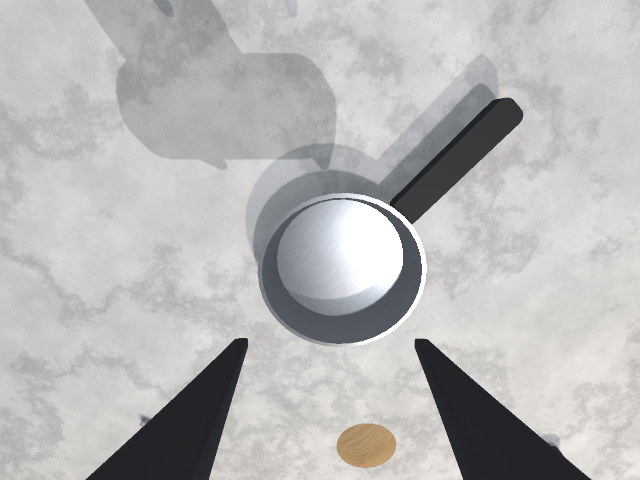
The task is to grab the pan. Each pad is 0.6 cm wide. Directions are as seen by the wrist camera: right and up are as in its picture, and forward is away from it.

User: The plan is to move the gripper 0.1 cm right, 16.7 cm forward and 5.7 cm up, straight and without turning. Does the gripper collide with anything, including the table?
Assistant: Yes.
